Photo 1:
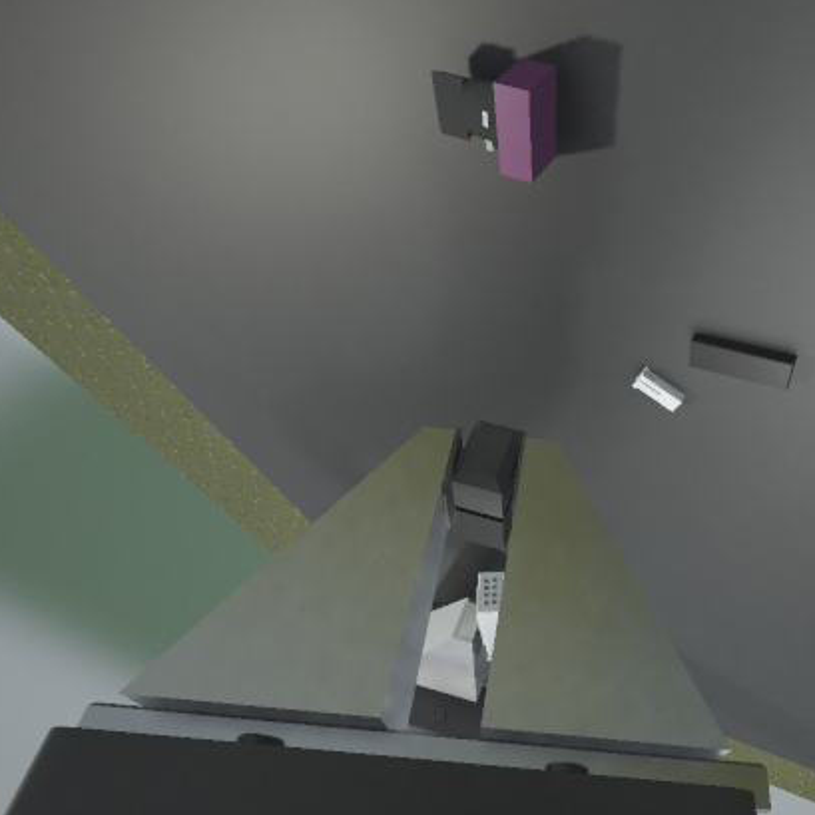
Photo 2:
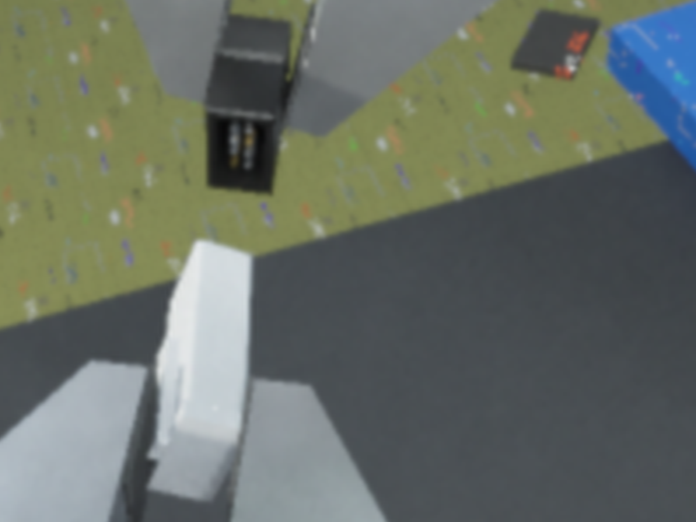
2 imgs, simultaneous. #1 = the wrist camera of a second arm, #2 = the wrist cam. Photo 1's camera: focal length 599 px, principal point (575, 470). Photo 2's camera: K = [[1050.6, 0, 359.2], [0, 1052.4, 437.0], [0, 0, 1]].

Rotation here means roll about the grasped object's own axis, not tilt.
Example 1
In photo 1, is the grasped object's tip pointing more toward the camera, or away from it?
Toward
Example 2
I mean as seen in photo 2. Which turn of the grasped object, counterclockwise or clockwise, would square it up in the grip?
Counterclockwise
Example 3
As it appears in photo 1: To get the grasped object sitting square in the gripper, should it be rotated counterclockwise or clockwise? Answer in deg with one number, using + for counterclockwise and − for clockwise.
-19
